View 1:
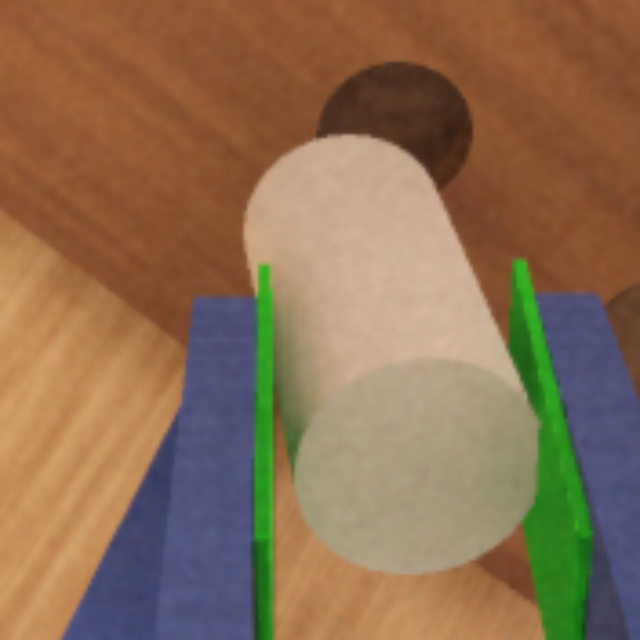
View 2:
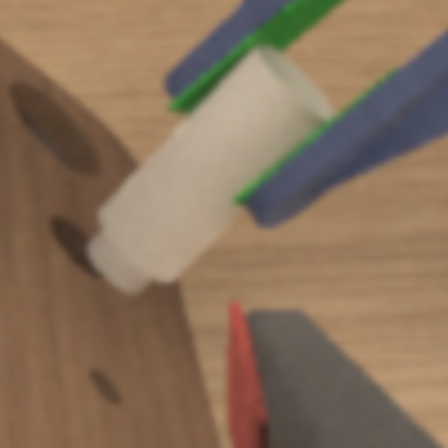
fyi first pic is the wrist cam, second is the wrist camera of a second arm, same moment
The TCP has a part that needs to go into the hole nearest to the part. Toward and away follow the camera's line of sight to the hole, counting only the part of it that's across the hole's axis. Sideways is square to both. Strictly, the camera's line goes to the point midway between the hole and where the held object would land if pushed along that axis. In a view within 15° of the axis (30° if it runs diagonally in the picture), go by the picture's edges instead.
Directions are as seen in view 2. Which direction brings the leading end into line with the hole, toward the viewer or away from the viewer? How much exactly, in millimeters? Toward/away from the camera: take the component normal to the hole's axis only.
Toward, 3.5 mm

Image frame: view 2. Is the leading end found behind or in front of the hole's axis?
Behind

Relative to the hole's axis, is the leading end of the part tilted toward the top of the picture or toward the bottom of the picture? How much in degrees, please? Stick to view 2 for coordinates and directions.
Down, 3°

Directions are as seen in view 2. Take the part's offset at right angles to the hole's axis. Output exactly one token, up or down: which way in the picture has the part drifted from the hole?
down

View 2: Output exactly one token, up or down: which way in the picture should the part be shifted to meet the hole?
up
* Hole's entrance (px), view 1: (394, 135)
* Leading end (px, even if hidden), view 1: (334, 199)
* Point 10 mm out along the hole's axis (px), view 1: (408, 189)
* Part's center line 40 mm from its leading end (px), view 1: (420, 468)
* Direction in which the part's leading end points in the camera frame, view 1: [-0.09, -0.44, 0.89]
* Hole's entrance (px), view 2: (78, 246)
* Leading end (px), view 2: (113, 269)
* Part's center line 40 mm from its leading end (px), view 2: (295, 82)
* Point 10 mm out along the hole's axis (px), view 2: (124, 203)
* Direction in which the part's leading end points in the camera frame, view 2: [-0.65, 0.65, 0.40]
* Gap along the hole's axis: 0.5 mm
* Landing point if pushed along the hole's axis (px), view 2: (111, 270)
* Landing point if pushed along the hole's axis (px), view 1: (333, 196)
